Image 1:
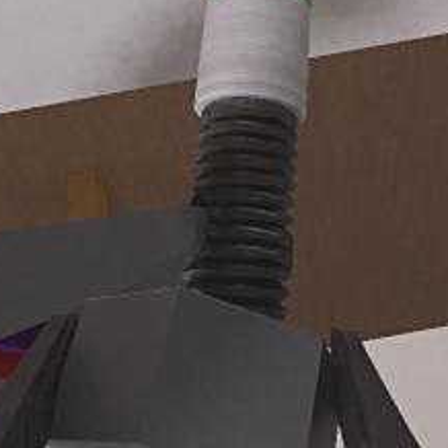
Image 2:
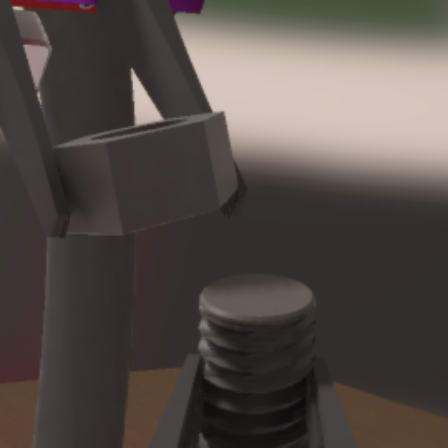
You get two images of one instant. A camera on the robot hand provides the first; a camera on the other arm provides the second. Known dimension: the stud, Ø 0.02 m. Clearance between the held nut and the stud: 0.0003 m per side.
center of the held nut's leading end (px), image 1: [216, 342]
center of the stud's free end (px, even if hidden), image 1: [231, 330]
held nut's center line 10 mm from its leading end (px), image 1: [198, 423]
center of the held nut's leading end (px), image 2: [155, 210]
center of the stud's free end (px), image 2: [257, 293]
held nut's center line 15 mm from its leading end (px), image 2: [142, 138]
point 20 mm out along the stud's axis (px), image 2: [260, 174]
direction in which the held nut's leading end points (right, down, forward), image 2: [0.19, 0.98, -0.02]
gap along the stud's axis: 6.5 mm
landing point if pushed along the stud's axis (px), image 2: [155, 241]
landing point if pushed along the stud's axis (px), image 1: [221, 291]

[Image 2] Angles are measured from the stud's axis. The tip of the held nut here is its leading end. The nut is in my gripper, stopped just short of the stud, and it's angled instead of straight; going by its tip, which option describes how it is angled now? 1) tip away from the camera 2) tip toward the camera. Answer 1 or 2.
2

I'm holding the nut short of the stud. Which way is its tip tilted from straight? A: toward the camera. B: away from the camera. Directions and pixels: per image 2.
A

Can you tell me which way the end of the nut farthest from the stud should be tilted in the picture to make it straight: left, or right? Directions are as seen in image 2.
Right

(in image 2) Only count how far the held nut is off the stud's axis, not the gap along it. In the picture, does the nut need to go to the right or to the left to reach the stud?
It needs to go to the right.

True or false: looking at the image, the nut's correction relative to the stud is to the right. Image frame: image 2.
True

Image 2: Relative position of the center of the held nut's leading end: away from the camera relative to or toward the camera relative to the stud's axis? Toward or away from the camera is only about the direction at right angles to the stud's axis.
away

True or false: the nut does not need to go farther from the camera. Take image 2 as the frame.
True
